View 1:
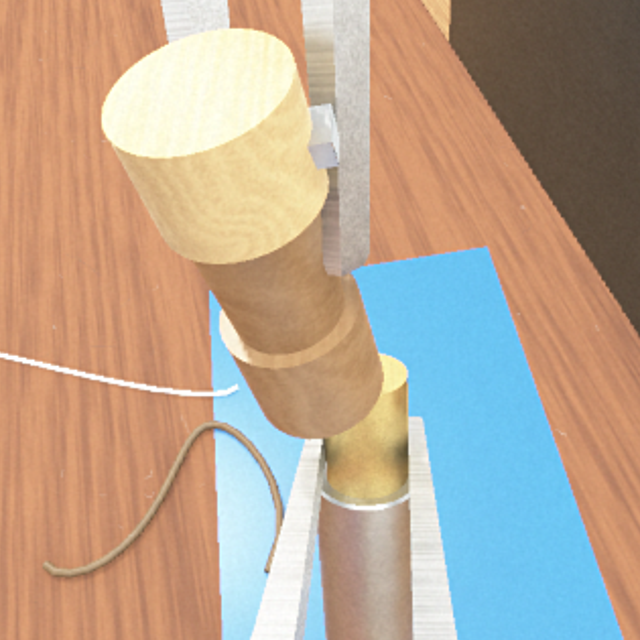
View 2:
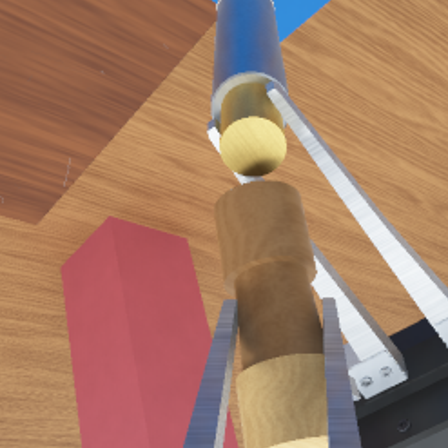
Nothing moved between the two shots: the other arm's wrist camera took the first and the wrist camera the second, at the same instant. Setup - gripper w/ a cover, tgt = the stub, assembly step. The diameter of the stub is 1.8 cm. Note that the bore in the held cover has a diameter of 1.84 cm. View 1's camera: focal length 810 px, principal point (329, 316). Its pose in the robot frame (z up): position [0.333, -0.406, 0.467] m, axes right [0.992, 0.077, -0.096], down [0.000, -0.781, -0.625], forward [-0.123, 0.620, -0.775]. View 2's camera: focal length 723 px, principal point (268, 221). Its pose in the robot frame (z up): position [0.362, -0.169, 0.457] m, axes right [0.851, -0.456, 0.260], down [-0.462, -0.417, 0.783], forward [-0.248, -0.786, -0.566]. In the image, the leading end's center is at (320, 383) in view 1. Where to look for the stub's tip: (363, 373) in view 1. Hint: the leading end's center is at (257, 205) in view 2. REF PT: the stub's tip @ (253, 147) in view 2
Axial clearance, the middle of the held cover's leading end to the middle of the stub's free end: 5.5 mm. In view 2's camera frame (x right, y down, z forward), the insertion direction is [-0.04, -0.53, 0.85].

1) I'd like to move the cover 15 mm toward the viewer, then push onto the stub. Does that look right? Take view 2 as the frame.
Not yet. Tilt the cover's rear end 6° to the left and 26° toward the viewer, pivoting on its leading end. Then make that move, and push it straight on.
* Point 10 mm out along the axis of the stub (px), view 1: (361, 330)
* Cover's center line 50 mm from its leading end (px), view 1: (239, 190)
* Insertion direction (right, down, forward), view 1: [0.05, 0.90, 0.44]
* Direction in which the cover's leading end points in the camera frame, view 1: [0.22, 0.61, 0.76]
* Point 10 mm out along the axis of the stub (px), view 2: (254, 165)
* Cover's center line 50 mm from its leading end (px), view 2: (288, 379)
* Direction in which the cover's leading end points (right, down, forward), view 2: [-0.16, -0.84, 0.52]
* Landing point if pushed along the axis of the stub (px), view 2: (256, 195)
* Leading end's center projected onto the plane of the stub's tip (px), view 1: (322, 408)

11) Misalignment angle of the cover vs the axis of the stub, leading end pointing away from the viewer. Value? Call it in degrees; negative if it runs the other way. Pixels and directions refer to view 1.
25

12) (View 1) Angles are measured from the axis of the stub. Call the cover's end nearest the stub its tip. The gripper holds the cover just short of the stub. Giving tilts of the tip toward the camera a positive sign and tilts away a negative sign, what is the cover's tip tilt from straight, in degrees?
-25°
